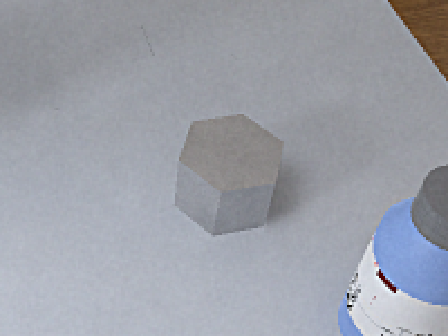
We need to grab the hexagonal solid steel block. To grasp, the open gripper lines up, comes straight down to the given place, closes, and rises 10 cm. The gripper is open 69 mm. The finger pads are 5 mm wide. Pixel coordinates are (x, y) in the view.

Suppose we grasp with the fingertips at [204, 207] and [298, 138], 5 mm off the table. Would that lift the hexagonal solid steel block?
No.
